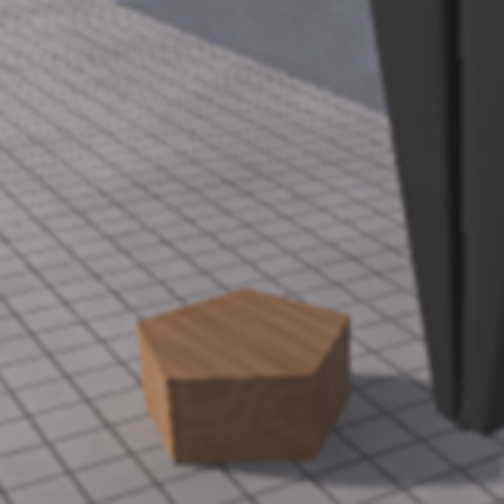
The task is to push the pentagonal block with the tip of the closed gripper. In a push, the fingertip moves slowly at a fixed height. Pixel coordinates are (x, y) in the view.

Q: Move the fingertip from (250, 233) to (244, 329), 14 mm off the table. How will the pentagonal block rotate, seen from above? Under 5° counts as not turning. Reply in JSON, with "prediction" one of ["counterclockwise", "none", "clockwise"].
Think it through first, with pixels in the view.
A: In the view, it goes mostly down.
The center of mass is at (244, 375). Projected to the push's height, it's at (243, 354).
The push's line passes through the center of mass.
Pushing down, through the center of mass, slides it with almost no turn.
Answer: {"prediction": "none"}
